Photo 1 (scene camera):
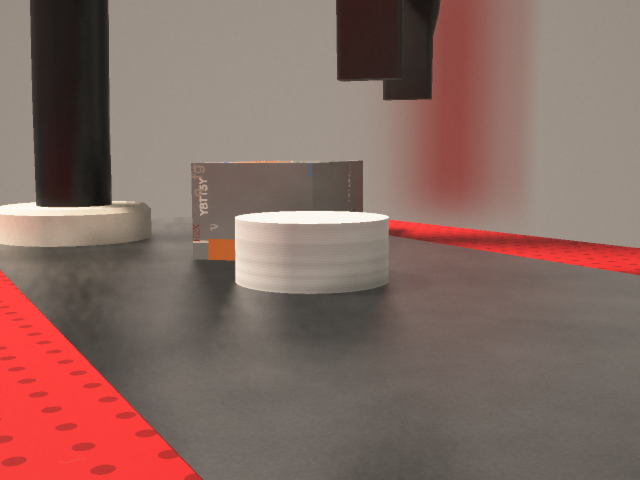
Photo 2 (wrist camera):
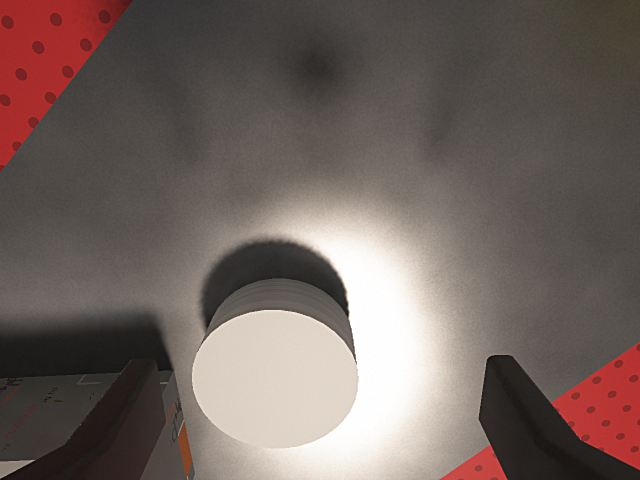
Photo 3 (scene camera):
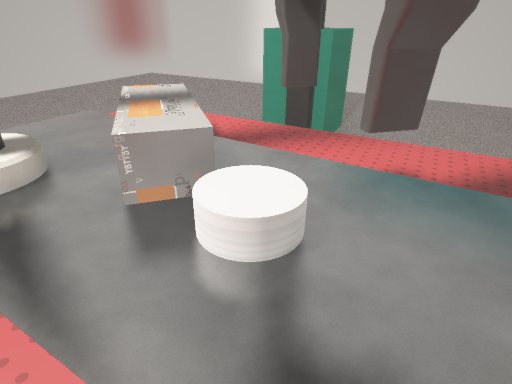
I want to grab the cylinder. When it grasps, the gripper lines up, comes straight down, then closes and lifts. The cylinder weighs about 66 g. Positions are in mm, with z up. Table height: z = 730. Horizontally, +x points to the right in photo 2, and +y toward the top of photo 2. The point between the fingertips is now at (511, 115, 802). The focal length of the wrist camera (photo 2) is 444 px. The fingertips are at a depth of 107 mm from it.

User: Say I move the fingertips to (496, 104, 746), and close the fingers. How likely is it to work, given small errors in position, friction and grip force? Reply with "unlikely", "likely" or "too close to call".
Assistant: too close to call

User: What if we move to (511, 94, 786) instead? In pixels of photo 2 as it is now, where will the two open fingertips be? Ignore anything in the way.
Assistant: (191, 413) and (456, 410)

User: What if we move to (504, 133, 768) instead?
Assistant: (168, 266) and (427, 263)

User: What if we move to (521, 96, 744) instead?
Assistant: (246, 331) and (450, 329)

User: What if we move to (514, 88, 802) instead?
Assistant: (187, 476) and (482, 474)

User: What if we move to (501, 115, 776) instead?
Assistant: (157, 334) and (418, 332)

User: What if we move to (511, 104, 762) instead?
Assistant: (205, 337) and (436, 335)

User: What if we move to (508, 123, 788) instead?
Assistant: (164, 330) and (456, 328)
